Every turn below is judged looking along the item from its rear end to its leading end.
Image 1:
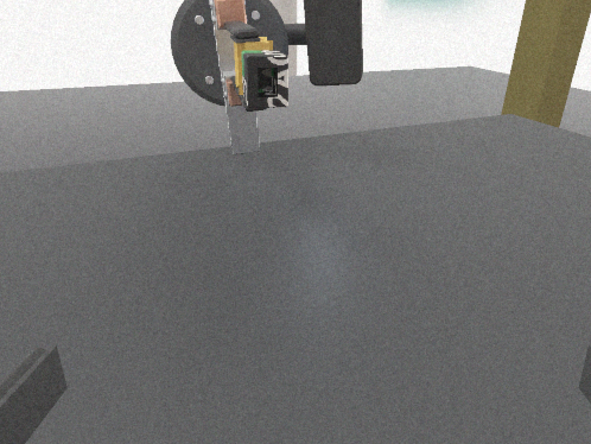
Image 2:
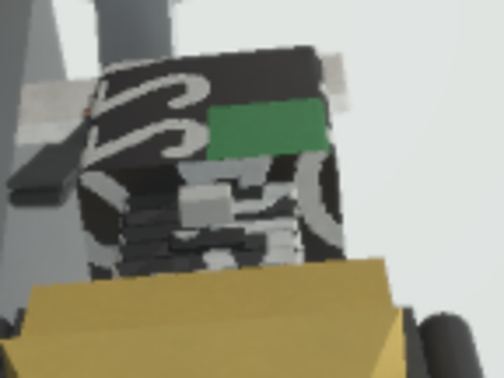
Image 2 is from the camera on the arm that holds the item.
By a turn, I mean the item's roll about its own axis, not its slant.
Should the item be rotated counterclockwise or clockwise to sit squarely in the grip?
Clockwise

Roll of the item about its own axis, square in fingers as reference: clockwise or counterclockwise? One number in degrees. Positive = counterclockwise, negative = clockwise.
5.4
